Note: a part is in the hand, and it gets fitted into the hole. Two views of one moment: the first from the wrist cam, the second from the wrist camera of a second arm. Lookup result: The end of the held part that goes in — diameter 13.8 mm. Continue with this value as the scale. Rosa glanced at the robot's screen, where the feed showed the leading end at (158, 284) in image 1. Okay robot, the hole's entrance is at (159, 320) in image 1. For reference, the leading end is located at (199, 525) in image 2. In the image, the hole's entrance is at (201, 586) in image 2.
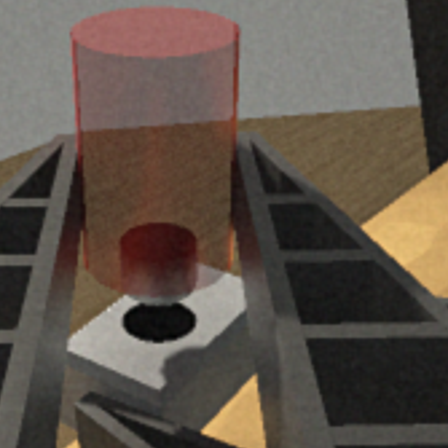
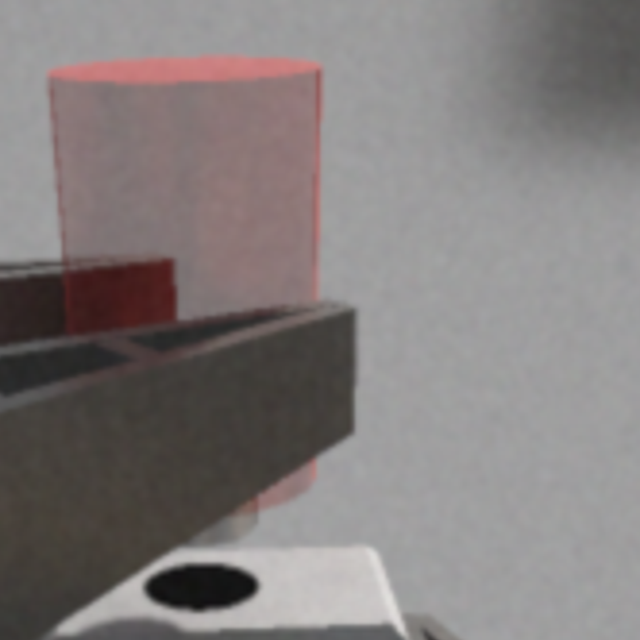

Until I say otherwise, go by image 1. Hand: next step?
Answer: It's lined up and straight, so push it straight in.
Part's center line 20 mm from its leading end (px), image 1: (157, 187)
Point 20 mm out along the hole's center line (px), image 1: (158, 226)
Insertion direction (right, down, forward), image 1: [0.00, 0.89, 0.46]
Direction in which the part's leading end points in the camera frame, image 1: [0.00, 0.89, 0.46]
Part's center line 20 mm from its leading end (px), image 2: (193, 354)
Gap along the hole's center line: 8 mm
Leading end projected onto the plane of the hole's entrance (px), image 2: (201, 586)
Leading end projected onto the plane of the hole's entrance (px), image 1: (159, 320)
